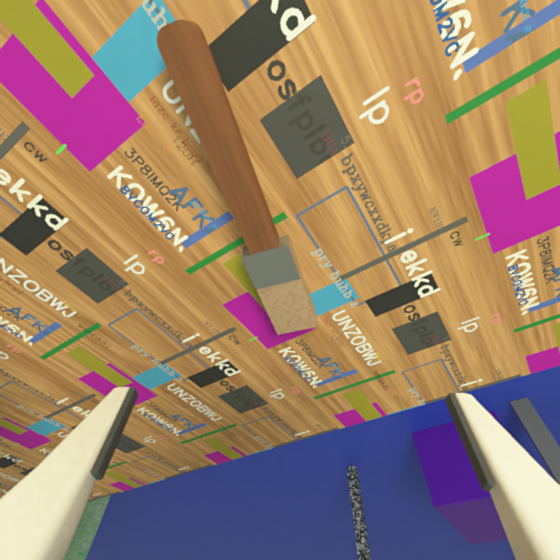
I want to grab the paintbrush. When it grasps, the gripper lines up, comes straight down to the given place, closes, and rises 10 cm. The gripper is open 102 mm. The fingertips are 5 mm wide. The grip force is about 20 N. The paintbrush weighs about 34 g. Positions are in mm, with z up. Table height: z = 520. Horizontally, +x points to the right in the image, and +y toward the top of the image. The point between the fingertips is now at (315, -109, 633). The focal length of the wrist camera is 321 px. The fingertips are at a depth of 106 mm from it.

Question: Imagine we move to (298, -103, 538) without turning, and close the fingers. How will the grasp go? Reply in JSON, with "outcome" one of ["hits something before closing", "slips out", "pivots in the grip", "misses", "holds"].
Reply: {"outcome": "misses"}

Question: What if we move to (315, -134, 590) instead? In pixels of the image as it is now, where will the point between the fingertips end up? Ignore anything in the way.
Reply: (288, 344)

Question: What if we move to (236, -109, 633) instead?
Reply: (54, 385)
